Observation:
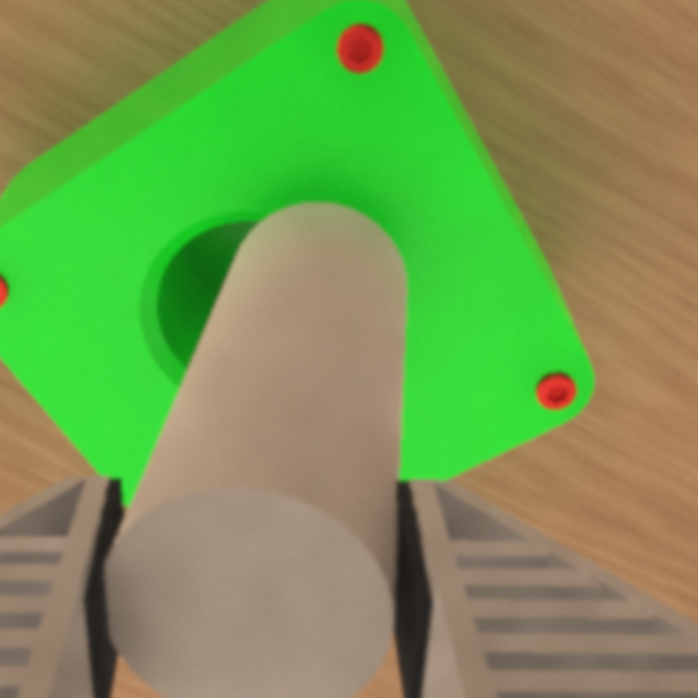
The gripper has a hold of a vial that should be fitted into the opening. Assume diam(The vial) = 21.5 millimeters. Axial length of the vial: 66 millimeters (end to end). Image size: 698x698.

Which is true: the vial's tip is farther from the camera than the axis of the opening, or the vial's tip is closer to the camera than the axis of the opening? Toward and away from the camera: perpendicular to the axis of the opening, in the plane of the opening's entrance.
closer
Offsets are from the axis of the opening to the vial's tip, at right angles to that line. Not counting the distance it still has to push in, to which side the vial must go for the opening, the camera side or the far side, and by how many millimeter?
To the far side, 7.1 mm.
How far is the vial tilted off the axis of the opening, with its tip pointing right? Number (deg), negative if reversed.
+5
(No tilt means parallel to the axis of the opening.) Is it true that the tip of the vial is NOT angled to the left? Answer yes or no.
yes
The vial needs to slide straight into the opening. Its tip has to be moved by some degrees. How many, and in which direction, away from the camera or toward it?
3 degrees, toward the camera.
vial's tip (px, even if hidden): [318, 286]
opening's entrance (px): [249, 317]
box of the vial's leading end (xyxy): [241, 209, 398, 358]
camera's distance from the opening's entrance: 14.6 cm
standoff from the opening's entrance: 4.8 mm
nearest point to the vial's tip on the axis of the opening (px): [246, 334]
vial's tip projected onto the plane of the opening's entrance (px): [318, 270]
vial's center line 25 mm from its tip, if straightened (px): [318, 385]
